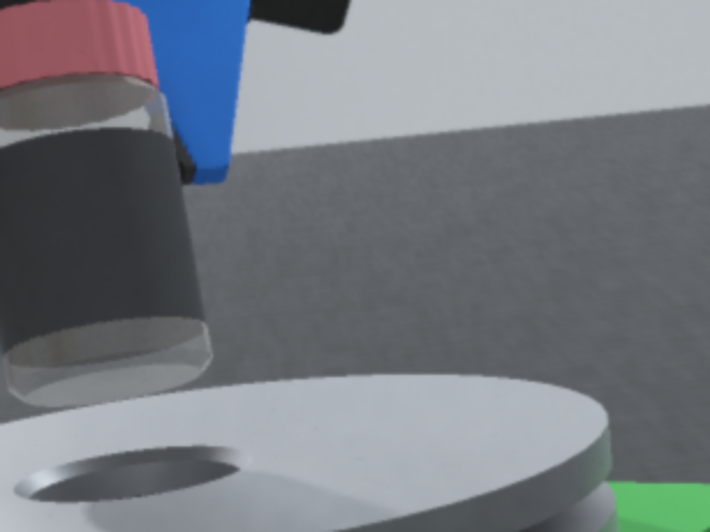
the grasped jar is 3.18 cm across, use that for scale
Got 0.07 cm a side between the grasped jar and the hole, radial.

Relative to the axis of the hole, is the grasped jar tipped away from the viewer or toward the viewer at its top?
away
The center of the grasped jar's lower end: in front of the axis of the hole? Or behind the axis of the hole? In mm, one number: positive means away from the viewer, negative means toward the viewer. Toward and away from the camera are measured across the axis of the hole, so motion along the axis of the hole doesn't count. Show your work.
Leading end at [113, 385], hole at [134, 472]
Gap along the axis ≈ 13.8 mm
Pushed straight in, it lands at [125, 470]
Its miss has a component of 3.4 px away from the viewer
Scale that way ≈ 1.25 px/mm
Offset = 3.4 / 1.25 = 2.7 mm
Answer: 2.7
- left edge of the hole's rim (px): [26, 487]
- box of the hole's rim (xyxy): [26, 448, 239, 499]
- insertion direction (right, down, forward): [0.09, 0.98, 0.20]
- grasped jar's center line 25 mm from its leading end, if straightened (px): [91, 229]
